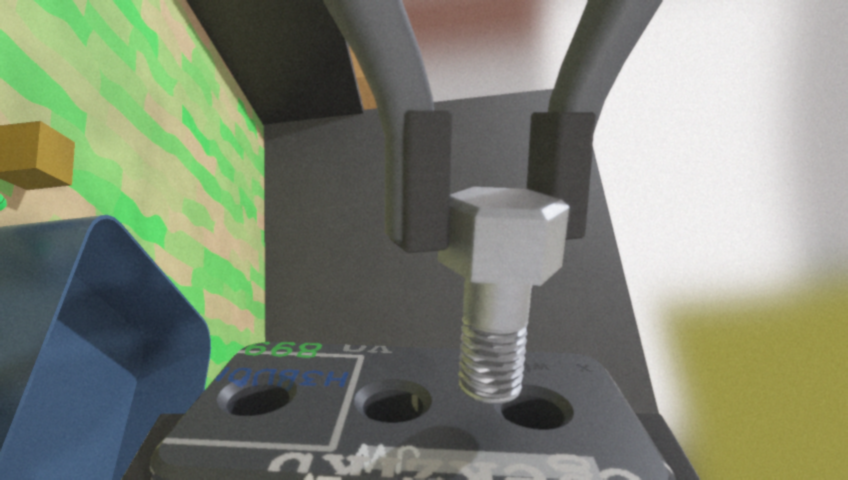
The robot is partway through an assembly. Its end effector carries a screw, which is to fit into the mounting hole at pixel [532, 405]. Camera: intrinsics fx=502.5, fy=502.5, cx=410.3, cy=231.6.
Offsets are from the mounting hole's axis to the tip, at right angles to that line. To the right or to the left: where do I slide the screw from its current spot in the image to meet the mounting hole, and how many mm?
To the right, 8.5 mm
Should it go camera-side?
No.
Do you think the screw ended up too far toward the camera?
Yes
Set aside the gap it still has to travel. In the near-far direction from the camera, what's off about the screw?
It's too near the camera.
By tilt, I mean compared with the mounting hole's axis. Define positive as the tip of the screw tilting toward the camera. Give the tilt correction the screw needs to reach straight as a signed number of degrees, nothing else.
2.2
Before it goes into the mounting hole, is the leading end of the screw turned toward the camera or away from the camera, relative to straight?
away
